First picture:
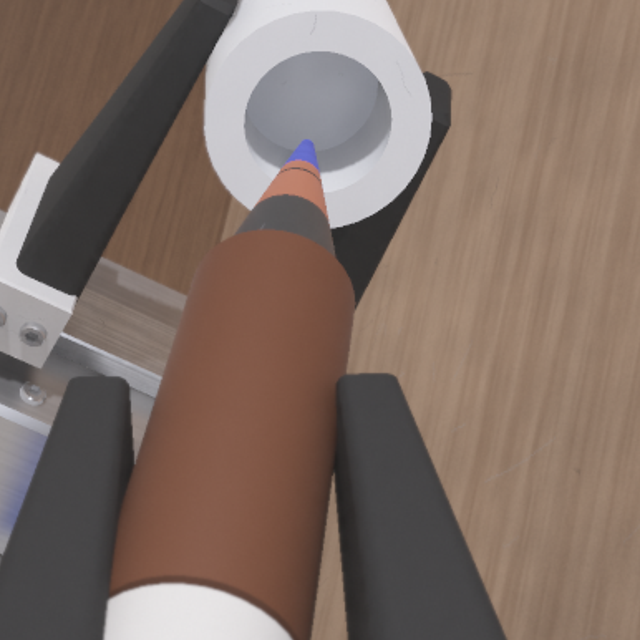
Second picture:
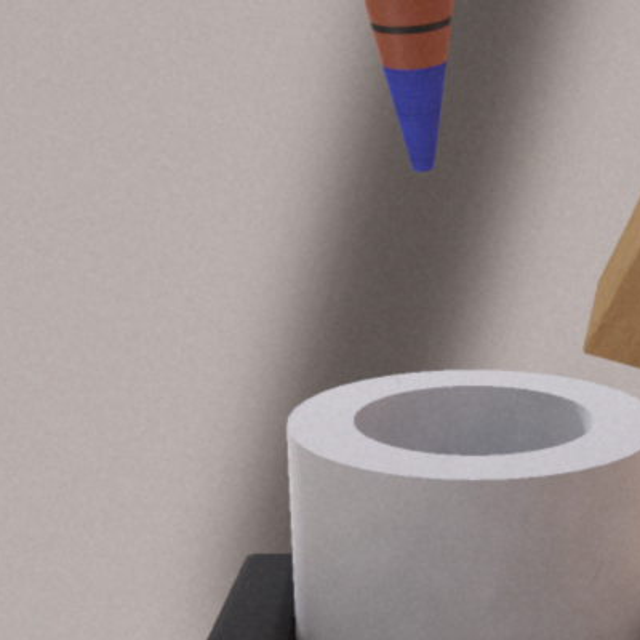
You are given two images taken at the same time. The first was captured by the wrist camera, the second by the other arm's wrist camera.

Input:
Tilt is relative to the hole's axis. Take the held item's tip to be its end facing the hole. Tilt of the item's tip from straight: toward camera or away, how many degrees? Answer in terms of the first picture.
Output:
Toward, 7°

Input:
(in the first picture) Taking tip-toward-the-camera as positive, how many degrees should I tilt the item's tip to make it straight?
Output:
-7 degrees

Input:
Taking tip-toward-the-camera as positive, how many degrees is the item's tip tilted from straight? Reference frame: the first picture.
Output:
7 degrees

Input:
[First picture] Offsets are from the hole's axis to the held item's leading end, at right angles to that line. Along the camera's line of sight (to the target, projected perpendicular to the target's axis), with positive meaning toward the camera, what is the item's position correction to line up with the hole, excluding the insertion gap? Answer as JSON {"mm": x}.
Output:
{"mm": -5}

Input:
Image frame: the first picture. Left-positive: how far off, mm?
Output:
2 mm

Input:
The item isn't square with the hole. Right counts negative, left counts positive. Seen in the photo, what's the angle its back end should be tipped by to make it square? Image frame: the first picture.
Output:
-11°

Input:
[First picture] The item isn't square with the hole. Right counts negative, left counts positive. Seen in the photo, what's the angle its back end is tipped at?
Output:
11°

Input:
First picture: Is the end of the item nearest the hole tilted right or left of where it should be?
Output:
right
